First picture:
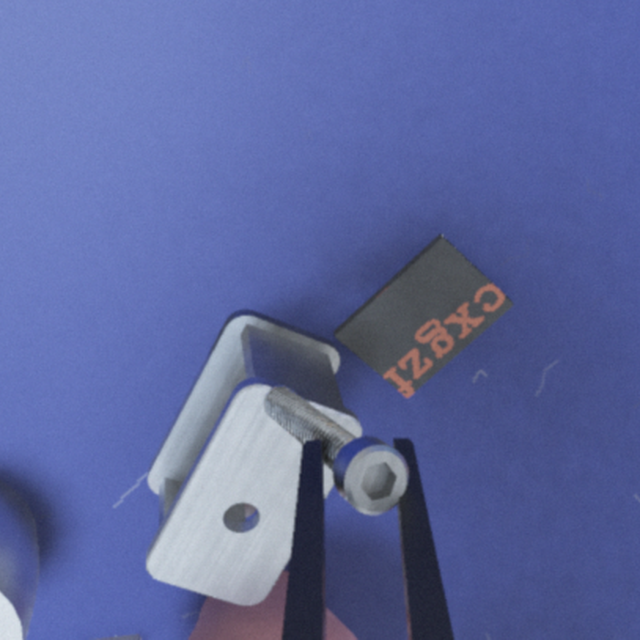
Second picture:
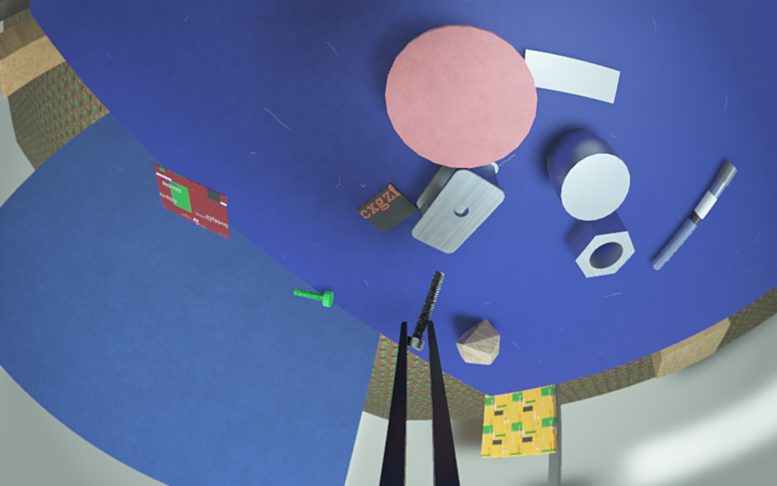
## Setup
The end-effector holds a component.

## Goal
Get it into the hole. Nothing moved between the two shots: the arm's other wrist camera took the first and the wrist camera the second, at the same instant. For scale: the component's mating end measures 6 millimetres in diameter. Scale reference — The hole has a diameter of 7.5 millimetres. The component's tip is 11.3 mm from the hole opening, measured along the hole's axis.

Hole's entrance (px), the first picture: [241, 517]
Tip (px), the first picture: [278, 401]
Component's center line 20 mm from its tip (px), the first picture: [319, 434]
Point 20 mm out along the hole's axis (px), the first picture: [249, 595]
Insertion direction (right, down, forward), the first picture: [-0.09, -0.35, 0.93]
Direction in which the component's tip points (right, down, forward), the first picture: [-0.29, -0.02, 0.96]
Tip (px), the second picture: [440, 273]
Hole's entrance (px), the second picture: [461, 211]
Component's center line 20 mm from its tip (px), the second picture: [427, 307]
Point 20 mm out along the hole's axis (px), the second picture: [461, 240]
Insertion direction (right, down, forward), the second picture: [0.18, -0.70, 0.69]
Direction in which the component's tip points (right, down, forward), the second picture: [0.37, -0.85, 0.38]
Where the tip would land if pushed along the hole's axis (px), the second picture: [441, 257]
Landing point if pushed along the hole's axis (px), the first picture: [272, 366]
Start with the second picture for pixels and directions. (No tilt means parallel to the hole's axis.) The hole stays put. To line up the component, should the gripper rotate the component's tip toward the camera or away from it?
Rotate the tip 18° away from the camera.
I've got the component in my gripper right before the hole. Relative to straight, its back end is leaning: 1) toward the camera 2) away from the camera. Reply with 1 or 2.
2
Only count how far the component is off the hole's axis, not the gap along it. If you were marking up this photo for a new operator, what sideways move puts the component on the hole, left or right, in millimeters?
Right, 9 mm
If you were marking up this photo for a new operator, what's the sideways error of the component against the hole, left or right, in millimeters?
Left, 9 mm
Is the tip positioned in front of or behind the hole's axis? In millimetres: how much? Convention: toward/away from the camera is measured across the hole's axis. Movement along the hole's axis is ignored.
34 mm behind
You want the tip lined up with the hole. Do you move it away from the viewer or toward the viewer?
Toward
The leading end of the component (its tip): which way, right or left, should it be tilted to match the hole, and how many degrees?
Left, 14°
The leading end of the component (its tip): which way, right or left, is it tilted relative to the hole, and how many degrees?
Right, 14°
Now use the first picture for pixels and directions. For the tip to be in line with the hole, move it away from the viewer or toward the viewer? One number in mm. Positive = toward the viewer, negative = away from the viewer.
-33
